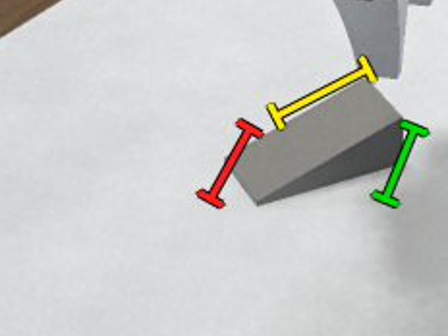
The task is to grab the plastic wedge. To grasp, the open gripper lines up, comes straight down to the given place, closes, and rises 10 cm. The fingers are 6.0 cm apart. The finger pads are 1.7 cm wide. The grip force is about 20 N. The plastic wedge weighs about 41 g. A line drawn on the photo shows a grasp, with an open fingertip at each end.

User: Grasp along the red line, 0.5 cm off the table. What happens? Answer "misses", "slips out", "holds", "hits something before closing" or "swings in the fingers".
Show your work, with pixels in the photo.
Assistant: Open fingertips: (210, 198) and (249, 128)
Way in: clear.
The fingers overlap it by 0.4 cm from their tips.
They meet a corner or a slope.
That's too steep for friction to hold.
Answer: slips out
